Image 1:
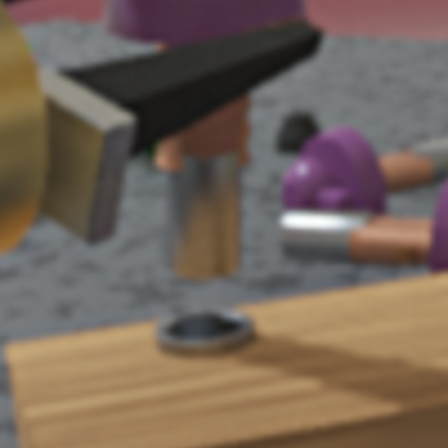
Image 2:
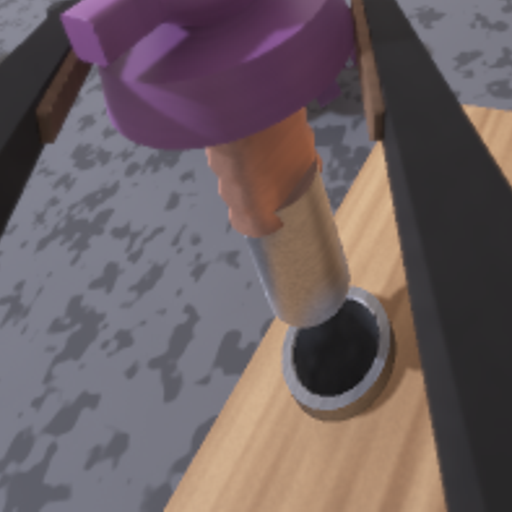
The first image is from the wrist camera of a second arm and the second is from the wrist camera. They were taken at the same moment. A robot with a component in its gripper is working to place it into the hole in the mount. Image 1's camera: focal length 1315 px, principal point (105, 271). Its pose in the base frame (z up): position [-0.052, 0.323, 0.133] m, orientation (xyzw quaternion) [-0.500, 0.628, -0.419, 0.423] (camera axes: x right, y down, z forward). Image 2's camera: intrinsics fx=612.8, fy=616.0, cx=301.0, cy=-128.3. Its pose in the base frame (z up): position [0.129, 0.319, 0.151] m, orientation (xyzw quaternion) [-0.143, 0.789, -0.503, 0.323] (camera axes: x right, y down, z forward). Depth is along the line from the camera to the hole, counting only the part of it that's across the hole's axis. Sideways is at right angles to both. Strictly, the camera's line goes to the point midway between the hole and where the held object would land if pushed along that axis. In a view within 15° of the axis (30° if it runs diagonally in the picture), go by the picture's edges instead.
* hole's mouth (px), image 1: (204, 326)
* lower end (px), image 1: (203, 266)
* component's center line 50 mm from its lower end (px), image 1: (204, 31)
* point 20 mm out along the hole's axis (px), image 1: (195, 236)
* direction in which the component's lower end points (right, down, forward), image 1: [0.02, 0.93, 0.37]
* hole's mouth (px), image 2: (334, 342)
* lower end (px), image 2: (309, 286)
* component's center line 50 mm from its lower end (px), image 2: (234, 59)
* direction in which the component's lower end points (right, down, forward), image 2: [0.25, 0.92, 0.30]
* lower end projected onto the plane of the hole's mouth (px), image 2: (334, 333)
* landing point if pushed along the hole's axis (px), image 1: (209, 323)
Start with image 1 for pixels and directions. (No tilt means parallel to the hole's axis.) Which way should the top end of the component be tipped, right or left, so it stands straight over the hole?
It should be tipped left.
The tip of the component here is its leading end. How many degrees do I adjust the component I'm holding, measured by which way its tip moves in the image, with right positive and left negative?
5°
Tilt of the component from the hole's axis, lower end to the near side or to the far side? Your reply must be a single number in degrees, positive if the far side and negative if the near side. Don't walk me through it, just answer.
5
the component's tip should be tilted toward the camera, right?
yes
